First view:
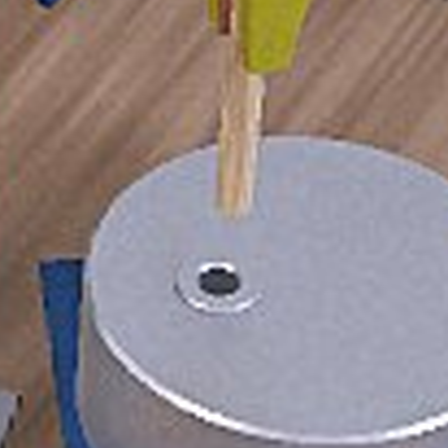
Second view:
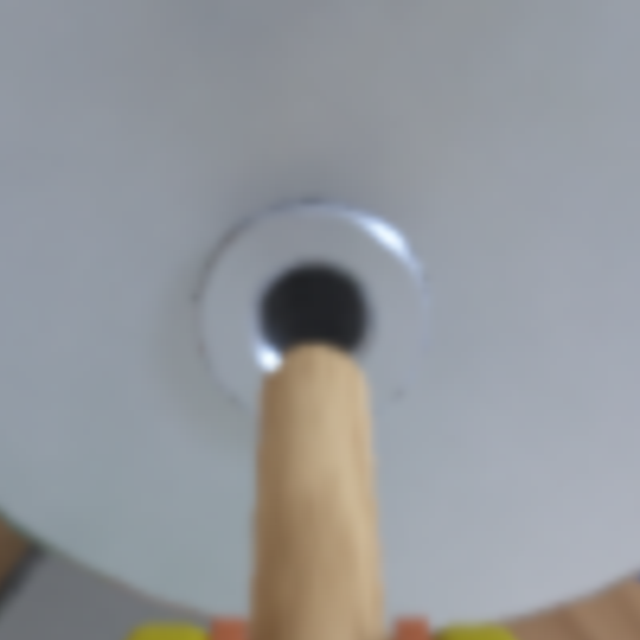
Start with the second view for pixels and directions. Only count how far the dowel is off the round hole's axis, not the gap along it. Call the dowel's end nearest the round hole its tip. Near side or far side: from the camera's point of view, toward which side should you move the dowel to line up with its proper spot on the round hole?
Far side
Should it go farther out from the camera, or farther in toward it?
Farther out from the camera, 1.3 mm.
